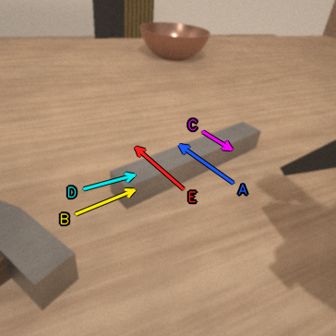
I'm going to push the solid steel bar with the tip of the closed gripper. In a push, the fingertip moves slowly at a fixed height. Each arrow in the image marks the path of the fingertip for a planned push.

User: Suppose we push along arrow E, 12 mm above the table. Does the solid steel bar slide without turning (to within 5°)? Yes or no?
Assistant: No
